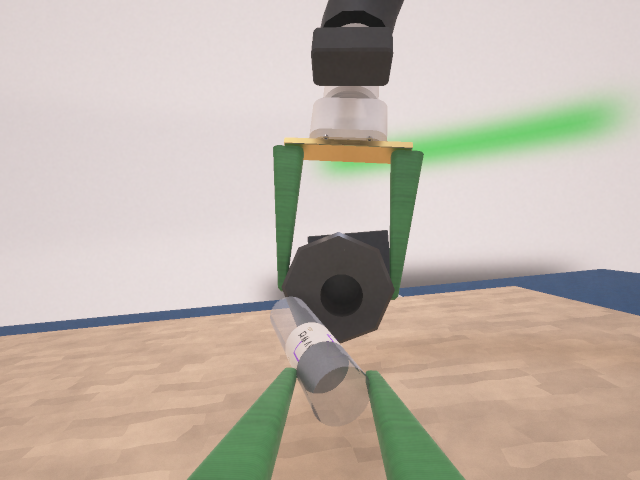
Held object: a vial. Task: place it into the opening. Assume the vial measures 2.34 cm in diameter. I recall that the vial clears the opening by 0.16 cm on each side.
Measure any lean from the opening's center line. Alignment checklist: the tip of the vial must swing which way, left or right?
right
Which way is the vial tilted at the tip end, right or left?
Left
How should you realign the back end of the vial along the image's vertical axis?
Tilt it up
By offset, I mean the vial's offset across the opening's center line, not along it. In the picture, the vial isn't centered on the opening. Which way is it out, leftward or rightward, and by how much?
Leftward, 31.6 mm
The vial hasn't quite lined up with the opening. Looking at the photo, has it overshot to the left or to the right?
It has overshot to the left.
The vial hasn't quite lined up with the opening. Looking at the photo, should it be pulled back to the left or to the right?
It should be pulled back to the right.
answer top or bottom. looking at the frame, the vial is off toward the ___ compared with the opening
bottom
